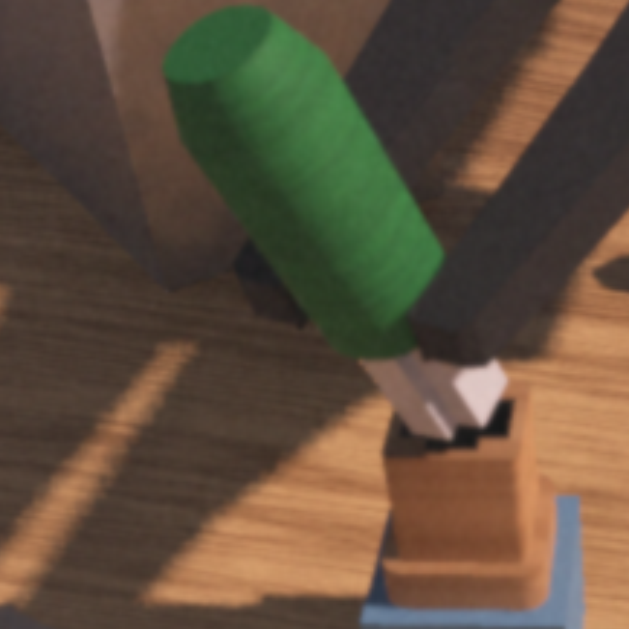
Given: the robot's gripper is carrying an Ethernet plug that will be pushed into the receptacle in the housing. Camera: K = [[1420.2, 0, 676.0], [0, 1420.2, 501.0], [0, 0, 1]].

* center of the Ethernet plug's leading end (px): (453, 398)
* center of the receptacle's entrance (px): (458, 417)
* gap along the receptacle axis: 4.1 mm
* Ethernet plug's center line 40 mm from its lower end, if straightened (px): (411, 59)
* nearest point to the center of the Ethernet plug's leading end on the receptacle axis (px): (454, 388)
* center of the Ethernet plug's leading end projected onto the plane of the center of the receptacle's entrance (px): (457, 427)

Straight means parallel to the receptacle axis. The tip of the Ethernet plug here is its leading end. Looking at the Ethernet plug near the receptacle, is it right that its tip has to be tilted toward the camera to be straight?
Yes

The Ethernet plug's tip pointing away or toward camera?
away

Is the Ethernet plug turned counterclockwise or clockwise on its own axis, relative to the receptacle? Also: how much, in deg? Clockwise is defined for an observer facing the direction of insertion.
clockwise, 23°

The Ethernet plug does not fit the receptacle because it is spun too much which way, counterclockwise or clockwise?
clockwise

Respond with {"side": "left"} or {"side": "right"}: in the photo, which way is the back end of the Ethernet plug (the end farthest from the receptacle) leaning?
{"side": "left"}

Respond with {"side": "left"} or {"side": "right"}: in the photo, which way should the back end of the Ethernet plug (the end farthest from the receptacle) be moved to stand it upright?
{"side": "right"}

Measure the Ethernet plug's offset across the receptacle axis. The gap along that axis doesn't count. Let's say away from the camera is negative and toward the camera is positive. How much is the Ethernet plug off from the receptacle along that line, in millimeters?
+1.9 mm

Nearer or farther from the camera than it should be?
nearer
